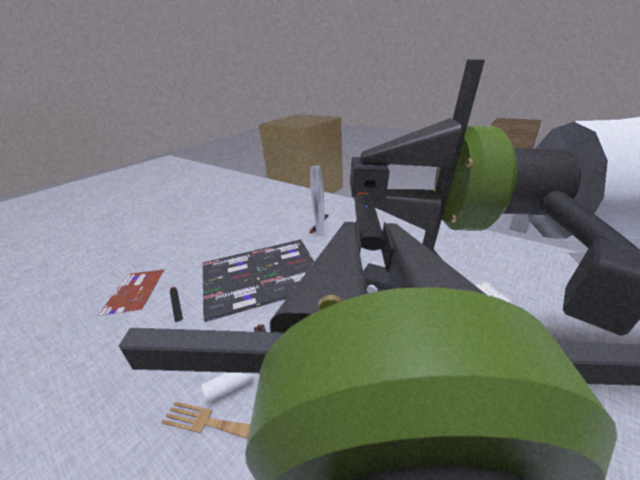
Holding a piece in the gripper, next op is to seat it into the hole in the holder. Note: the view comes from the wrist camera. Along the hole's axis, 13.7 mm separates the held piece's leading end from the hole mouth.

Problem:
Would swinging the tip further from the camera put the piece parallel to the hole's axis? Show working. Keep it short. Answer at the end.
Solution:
If it were straight, the piece would be seen about 25° from end-on
It's seen about 15° from end-on
Its tail end leans 25 - 15 = 10° nearer to the camera, so its tip points further from the camera
Answer: no
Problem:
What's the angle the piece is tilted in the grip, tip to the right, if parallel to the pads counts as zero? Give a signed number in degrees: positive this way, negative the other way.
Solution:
4
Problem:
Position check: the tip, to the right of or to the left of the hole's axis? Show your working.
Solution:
Tip at (362, 196), hole at (370, 184)
Gap along the axis ≈ 13.7 mm
Pushed straight in, it lands at (360, 187)
Its miss has a component of 10.1 px to the left
Scale that way ≈ 1.69 px/mm
Offset = 10.1 / 1.69 = 6.0 mm
Answer: left
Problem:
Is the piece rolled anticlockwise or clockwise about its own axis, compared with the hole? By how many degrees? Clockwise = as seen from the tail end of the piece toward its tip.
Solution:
1 deg clockwise
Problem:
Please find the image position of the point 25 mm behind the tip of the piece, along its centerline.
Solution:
(365, 209)
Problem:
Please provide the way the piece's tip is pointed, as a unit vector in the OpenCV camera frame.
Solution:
[0.08, -0.38, 0.92]
